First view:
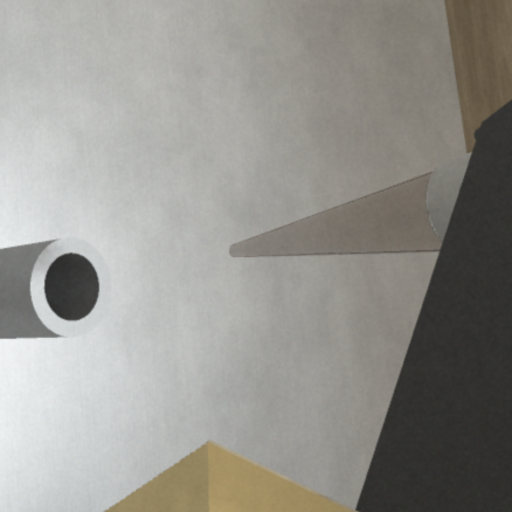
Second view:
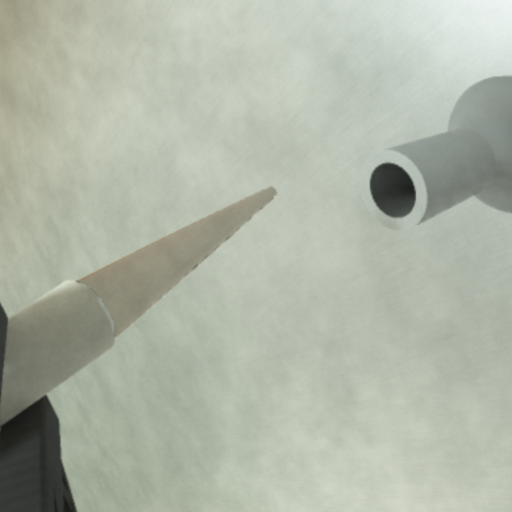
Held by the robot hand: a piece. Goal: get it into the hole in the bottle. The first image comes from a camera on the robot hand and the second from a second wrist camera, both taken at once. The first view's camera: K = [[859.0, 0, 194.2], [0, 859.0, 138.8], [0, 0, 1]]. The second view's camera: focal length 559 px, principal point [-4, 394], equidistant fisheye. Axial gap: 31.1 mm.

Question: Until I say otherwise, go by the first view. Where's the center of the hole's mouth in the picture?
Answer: [72, 286]

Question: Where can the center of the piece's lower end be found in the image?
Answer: [234, 250]

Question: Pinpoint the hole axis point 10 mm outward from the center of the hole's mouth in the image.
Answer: [108, 283]

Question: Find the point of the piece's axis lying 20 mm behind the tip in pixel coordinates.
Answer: [322, 233]

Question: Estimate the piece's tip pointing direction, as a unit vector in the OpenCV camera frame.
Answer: [-0.56, 0.22, 0.80]

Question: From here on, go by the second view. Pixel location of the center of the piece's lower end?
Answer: [272, 191]

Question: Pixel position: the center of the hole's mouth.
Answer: [392, 190]

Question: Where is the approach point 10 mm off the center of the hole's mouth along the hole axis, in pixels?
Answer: [368, 200]

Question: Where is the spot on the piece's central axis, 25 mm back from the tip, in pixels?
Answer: [178, 254]

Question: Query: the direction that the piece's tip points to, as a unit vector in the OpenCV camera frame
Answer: [0.81, -0.56, 0.17]

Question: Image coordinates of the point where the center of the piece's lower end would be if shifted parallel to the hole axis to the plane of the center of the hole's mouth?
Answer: [363, 162]

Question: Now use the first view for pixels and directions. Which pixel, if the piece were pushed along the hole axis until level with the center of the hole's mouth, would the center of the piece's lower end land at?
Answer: [108, 265]

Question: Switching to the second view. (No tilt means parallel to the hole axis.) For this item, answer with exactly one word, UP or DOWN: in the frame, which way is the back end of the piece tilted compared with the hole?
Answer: DOWN

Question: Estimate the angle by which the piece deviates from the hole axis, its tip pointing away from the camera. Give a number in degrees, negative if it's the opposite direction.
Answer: -0.3

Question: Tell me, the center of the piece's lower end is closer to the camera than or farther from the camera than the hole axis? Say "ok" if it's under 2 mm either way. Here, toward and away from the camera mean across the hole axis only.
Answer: Farther

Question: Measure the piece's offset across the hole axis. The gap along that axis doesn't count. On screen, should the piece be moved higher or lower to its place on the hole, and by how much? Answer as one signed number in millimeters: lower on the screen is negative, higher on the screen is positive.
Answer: -7.5 mm

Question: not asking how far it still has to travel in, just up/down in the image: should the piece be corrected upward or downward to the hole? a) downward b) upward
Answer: a

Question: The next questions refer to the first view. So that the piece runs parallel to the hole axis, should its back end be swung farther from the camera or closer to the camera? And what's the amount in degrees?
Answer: 9.7° farther

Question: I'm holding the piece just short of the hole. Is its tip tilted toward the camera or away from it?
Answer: Away from the camera.
